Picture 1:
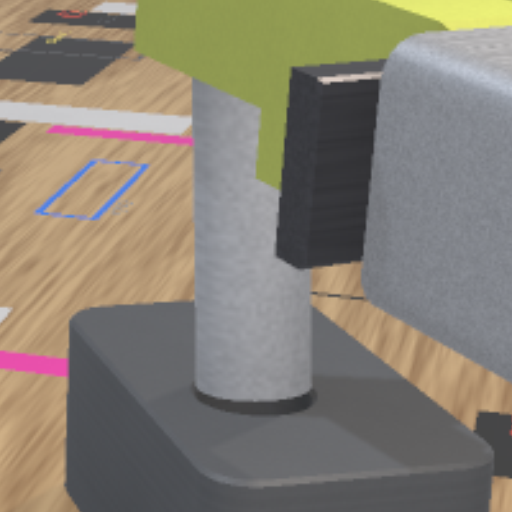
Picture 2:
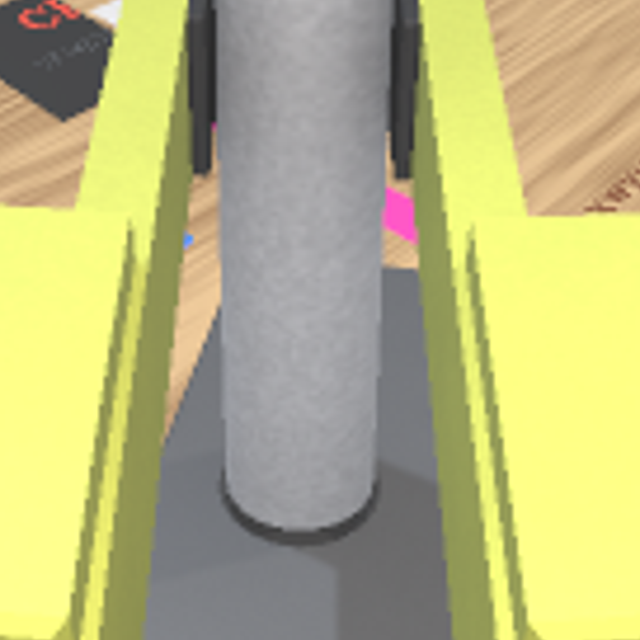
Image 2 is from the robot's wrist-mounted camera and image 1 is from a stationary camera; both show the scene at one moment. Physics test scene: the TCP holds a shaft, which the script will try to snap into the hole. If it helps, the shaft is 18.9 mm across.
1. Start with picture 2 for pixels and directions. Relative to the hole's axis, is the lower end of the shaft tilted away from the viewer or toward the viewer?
toward

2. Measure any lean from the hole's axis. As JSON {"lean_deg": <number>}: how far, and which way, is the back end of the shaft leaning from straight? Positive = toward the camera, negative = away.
{"lean_deg": -6}
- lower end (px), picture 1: (253, 385)
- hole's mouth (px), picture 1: (253, 392)
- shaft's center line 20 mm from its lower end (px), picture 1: (252, 267)
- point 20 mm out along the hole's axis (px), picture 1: (260, 277)
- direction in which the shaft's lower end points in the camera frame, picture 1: [0.03, 0.99, 0.16]
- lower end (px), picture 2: (299, 479)
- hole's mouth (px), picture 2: (299, 485)
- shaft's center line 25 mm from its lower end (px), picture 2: (300, 331)
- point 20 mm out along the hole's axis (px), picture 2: (300, 381)
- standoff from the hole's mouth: 1.2 mm
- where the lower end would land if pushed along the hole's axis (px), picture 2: (299, 485)
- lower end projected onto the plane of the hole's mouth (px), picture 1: (253, 392)
